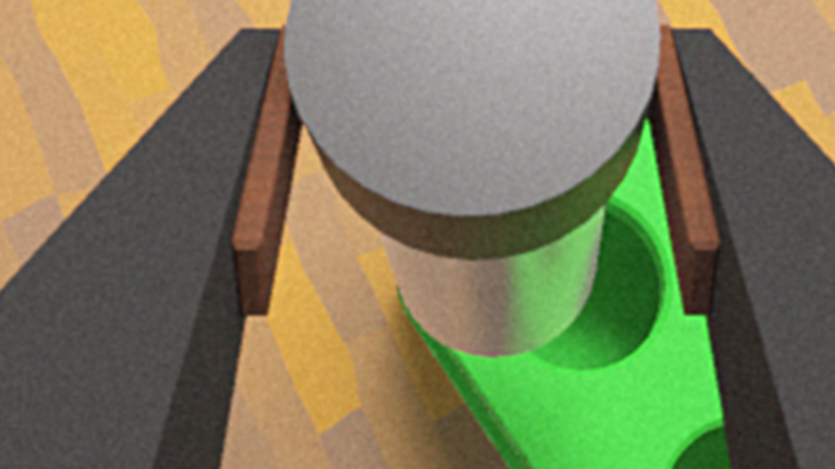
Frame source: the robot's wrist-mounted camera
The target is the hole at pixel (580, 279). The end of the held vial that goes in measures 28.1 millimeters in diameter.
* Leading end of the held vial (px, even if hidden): [494, 255]
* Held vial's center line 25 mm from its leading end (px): [489, 203]
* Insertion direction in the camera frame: [-0.02, 0.44, 0.90]
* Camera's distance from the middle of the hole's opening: 23.7 cm
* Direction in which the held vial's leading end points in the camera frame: [0.04, 0.48, 0.88]
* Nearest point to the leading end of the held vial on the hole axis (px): [603, 227]
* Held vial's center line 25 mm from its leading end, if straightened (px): [501, 212]
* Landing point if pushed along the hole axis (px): [487, 303]

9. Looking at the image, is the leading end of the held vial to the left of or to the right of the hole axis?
Left

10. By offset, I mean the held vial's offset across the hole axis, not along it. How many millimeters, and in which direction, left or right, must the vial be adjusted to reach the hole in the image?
15 mm, right

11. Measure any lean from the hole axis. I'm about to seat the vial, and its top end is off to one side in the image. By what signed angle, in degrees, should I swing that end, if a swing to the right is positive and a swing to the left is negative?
3.4°

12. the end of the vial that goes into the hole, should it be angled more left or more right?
left

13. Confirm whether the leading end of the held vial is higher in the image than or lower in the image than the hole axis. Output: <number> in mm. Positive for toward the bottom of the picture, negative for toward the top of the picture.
+4

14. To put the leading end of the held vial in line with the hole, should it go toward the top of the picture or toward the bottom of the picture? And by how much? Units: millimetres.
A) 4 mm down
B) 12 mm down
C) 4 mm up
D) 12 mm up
C

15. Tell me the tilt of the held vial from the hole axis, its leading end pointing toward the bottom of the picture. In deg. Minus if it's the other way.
+2.6

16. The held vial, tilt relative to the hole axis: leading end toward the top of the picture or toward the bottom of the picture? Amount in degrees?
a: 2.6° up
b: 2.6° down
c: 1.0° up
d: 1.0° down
b

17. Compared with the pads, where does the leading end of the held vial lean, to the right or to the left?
Right
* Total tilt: 4.3°
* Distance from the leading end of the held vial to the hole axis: 16 mm
